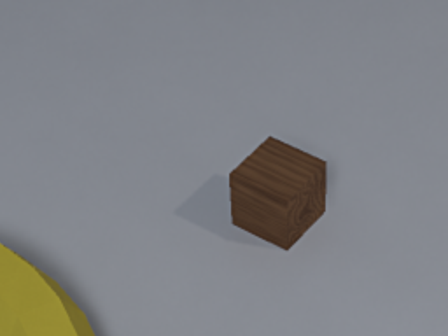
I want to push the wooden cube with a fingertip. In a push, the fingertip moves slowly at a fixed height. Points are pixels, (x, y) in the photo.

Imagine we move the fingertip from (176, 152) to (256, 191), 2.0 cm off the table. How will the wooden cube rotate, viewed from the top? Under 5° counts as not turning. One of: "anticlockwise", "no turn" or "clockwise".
anticlockwise
